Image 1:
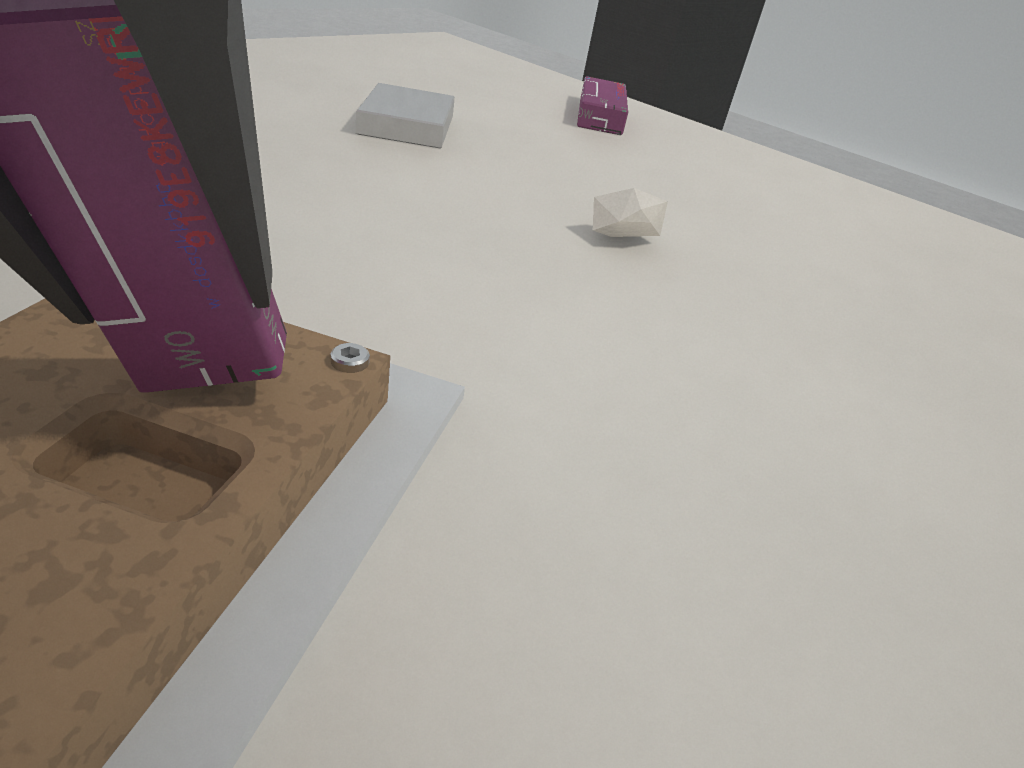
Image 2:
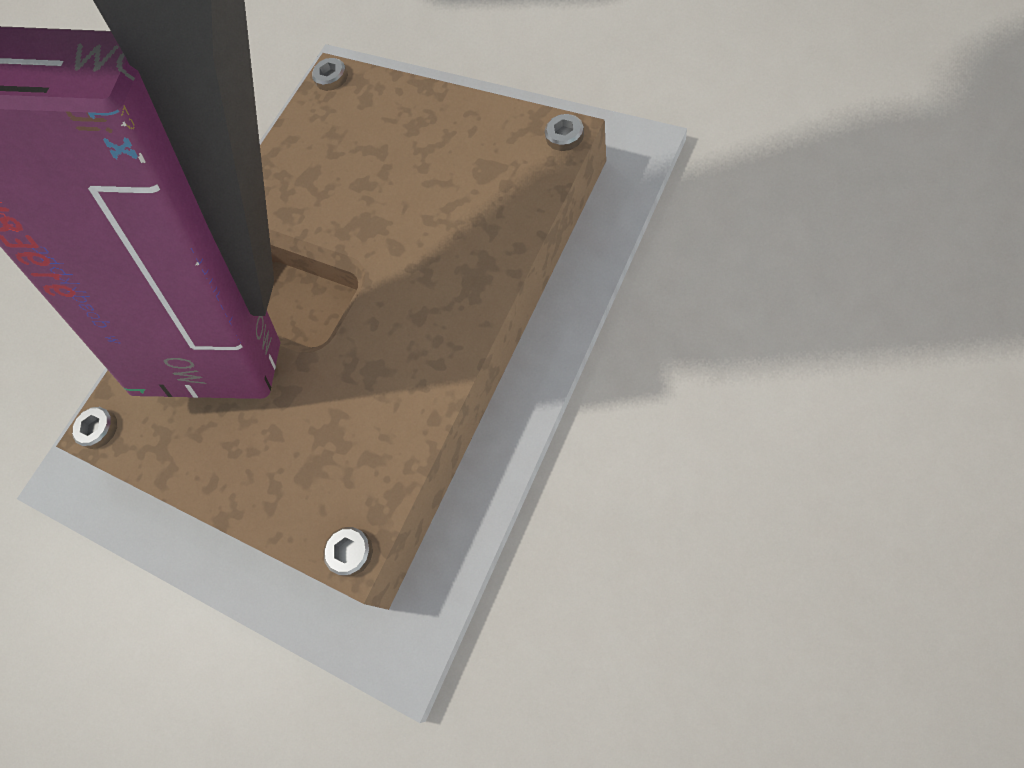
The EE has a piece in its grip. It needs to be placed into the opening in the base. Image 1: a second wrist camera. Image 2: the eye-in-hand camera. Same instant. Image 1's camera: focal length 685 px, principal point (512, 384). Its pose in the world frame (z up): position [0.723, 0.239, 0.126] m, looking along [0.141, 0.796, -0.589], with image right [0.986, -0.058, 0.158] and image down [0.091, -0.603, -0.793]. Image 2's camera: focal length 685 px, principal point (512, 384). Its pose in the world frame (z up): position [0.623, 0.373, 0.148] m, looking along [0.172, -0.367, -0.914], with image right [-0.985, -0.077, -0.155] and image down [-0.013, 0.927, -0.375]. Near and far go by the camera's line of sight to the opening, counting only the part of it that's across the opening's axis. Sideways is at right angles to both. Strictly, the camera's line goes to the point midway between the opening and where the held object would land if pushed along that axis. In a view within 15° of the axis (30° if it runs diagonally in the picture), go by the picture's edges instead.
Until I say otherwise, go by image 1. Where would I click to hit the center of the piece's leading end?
(216, 363)
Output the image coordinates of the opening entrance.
(138, 451)
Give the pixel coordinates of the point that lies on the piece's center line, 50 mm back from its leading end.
(65, 43)
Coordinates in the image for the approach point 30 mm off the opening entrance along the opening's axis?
(97, 268)
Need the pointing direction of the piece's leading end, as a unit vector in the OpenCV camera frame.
[0.02, 0.69, 0.72]
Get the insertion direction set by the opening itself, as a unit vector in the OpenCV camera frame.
[-0.16, 0.79, 0.59]
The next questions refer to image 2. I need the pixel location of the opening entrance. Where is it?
(278, 286)
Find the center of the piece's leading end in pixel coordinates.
(207, 368)
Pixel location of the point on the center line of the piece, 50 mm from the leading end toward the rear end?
(41, 104)
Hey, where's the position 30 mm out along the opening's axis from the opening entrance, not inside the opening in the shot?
(175, 175)
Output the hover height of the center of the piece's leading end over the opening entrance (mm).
4.2 mm
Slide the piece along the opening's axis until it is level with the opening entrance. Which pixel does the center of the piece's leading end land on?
(221, 378)
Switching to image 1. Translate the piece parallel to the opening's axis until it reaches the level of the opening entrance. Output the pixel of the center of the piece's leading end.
(219, 383)
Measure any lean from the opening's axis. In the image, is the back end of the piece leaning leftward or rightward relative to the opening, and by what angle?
Leftward, 14°
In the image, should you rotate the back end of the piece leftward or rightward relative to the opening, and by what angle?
Rightward, 14°
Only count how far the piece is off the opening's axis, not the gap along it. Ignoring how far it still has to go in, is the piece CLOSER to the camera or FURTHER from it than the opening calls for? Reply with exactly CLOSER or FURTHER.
FURTHER
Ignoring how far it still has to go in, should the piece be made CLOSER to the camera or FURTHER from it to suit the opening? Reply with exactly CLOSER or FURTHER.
CLOSER
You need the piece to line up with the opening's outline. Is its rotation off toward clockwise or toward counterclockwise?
It's off toward counterclockwise.
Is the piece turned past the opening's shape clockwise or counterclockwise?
counterclockwise
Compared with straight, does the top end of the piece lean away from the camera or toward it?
toward
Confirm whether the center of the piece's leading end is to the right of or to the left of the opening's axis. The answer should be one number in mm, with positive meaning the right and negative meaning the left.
12.7
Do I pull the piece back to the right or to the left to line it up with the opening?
left
